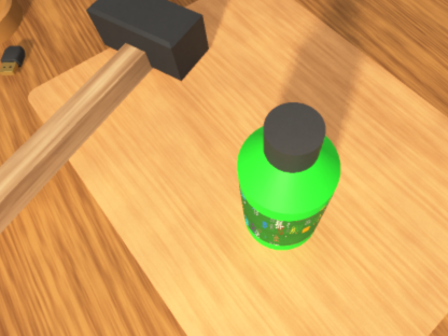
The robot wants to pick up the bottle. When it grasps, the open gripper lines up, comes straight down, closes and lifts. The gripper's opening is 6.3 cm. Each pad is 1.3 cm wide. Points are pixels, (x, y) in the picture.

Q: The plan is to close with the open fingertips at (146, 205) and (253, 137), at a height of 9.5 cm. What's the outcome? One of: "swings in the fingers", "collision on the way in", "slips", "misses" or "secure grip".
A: collision on the way in
